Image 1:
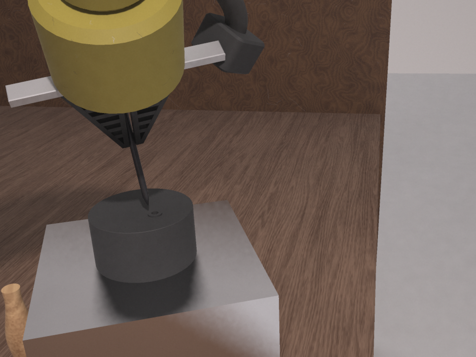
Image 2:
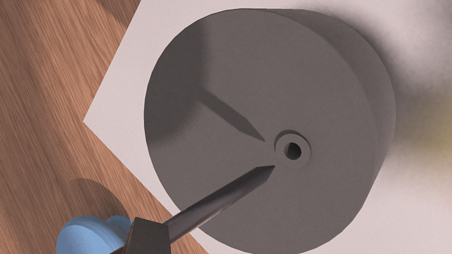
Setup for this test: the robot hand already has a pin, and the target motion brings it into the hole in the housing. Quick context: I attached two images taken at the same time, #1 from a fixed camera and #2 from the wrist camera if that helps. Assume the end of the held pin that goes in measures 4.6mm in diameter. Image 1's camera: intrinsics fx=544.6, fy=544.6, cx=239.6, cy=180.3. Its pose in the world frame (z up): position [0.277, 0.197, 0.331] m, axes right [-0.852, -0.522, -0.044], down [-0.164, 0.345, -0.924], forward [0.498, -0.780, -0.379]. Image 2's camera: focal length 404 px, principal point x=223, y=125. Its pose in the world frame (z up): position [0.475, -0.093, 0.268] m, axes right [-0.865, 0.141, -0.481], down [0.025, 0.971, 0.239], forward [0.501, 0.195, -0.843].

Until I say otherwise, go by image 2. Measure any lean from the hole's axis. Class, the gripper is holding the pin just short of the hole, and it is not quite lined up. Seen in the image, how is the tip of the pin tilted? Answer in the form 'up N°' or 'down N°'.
up 2°
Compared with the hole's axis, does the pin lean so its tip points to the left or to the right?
Right
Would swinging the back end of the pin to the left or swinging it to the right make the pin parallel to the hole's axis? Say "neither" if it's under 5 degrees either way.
Right
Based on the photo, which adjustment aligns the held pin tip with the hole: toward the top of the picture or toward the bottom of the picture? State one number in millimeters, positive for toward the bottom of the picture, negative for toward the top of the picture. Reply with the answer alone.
-2.9
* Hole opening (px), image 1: x=154, y=212
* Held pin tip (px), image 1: x=148, y=205
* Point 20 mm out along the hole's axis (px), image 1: x=151, y=186
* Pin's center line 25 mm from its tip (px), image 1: x=139, y=171
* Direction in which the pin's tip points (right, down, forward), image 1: [0.18, 0.94, 0.30]
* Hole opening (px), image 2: x=292, y=151
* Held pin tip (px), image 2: x=274, y=166
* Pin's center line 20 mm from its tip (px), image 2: x=228, y=194
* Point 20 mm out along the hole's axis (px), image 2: x=263, y=176
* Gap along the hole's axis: 6.0 mm
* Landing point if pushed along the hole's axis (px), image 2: x=282, y=159
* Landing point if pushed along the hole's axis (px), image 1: x=149, y=213
